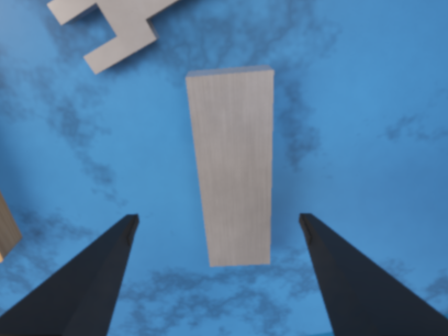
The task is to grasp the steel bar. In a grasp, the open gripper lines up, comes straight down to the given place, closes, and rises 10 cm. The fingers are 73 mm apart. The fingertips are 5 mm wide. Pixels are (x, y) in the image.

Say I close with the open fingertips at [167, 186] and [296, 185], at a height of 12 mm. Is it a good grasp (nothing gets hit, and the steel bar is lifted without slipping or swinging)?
Yes.
